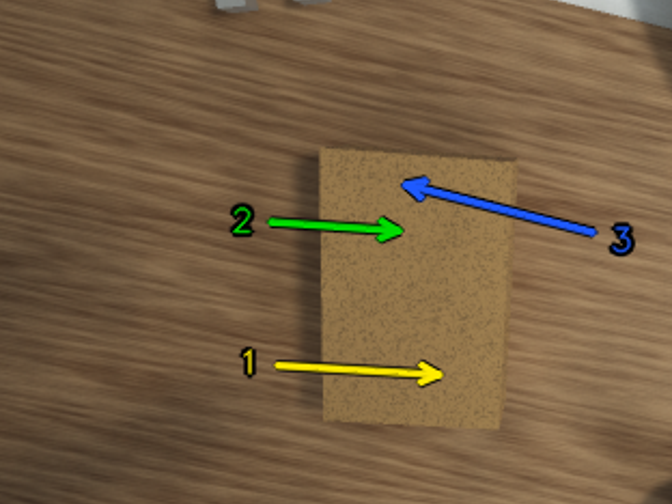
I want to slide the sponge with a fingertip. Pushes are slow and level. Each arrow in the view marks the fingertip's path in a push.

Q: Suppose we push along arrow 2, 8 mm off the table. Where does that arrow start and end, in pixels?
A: From (271, 222) to (398, 230)

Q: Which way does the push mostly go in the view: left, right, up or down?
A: right

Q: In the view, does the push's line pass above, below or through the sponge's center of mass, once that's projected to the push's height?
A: Above it

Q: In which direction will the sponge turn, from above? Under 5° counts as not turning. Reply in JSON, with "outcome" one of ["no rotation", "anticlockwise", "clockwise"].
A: {"outcome": "clockwise"}
